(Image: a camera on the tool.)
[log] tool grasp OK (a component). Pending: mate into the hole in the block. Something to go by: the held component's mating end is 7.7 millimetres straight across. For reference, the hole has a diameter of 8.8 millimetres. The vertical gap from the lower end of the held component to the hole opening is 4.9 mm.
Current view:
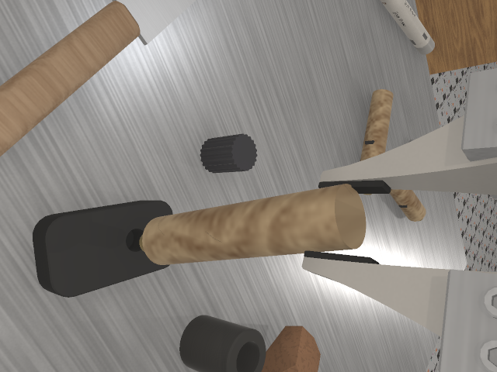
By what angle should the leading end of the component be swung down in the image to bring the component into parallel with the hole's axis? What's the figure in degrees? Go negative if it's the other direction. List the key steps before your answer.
Leading end at x=147, y=242
50 mm back along its center line: x=248, y=229
If it were straight, that would be at x=245, y=255
The difference has a component of 26.6 px up in the image
At about 3.45 px/mm, that's 26.6 / 3.45 = 7.7 mm
Its back end leans asin(7.7 / 50) = 9° that way, so its leading end points down in the image
Answer: -9
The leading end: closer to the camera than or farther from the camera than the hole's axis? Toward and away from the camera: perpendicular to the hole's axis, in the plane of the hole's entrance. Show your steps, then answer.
Leading end at x=147, y=242, hole at x=136, y=240
Gap along the axis ≈ 4.9 mm
Pushed straight in, it lands at x=140, y=241
Its miss has a component of 4.3 px farther from the camera
Scale that way ≈ 2.28 px/mm
Offset = 4.3 / 2.28 = 1.9 mm
Answer: Farther
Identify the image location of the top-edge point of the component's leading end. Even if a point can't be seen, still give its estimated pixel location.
x=148, y=232
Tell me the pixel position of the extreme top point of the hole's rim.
x=138, y=228
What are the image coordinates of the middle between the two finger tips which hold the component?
x=315, y=221
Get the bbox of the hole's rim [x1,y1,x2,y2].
[125, 228, 146, 251]
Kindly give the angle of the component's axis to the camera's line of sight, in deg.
36
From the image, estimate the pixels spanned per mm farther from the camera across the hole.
2.3
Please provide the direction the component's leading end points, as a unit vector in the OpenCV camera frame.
[-0.75, 0.17, 0.64]
